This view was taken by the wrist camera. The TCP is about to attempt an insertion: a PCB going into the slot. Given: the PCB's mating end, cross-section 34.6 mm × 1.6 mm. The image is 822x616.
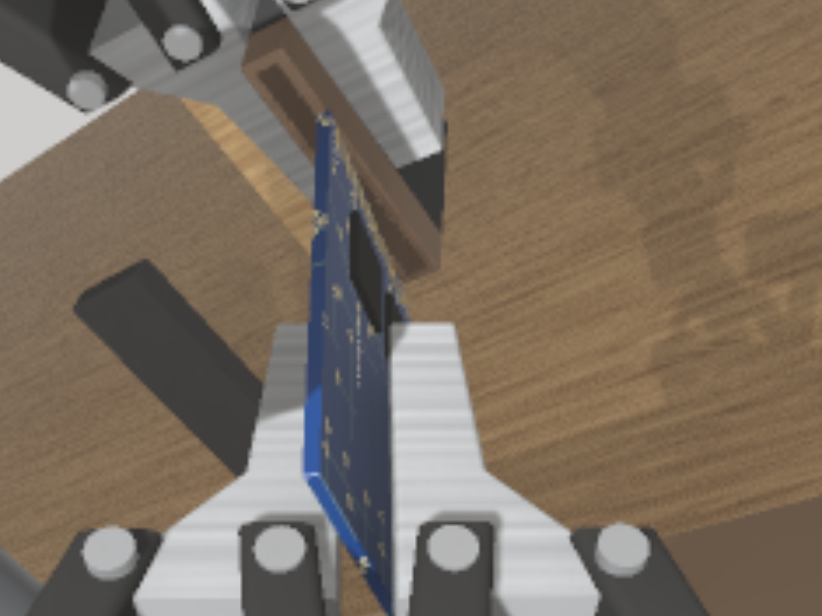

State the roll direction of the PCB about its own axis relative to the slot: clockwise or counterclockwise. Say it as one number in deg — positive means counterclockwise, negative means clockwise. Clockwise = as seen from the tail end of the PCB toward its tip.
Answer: -14
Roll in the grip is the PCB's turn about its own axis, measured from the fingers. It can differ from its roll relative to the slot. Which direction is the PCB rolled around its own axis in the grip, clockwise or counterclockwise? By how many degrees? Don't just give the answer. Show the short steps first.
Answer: Across its tip, its midline runs from x=361, y=218 to x=373, y=215
Square in the fingers, that would run from x=361, y=216 to x=373, y=216
So it's rolled about 17° counterclockwise
Final answer: 17° counterclockwise
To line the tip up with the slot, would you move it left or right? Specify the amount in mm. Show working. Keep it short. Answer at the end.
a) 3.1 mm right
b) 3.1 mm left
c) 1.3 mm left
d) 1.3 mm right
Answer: Tip at x=367, y=216, slot at x=347, y=178
Gap along the axis ≈ 0.6 mm
Pushed straight in, it lands at x=367, y=213
Its miss has a component of 24.2 px right
Scale that way ≈ 7.84 px/mm
Offset = 24.2 / 7.84 = 3.1 mm
Final answer: b
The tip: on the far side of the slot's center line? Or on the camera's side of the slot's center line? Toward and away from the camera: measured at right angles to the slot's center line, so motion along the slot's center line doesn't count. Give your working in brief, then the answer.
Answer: Tip at x=367, y=216, slot at x=347, y=178
Gap along the axis ≈ 0.6 mm
Pushed straight in, it lands at x=367, y=213
Its miss has a component of 32.1 px away from the camera
Scale that way ≈ 6.06 px/mm
Offset = 32.1 / 6.06 = 5.3 mm
Final answer: far side
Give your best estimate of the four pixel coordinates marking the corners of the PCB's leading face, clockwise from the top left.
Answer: x=317, y=111, x=330, y=108, x=409, y=305, x=398, y=307
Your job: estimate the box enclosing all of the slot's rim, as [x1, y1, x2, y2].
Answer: [255, 64, 427, 276]
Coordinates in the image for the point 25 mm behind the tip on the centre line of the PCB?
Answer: x=368, y=360
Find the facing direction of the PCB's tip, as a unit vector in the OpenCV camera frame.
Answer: [-0.01, -0.74, 0.67]
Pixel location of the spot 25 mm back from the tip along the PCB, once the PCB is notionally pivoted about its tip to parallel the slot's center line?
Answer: x=351, y=360
